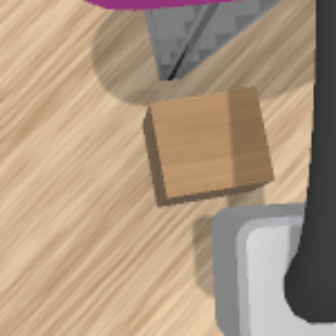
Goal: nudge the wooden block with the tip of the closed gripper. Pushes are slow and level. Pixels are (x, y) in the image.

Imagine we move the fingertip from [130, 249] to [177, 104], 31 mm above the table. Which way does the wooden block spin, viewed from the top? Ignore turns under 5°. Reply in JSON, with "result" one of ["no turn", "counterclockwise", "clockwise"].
{"result": "clockwise"}
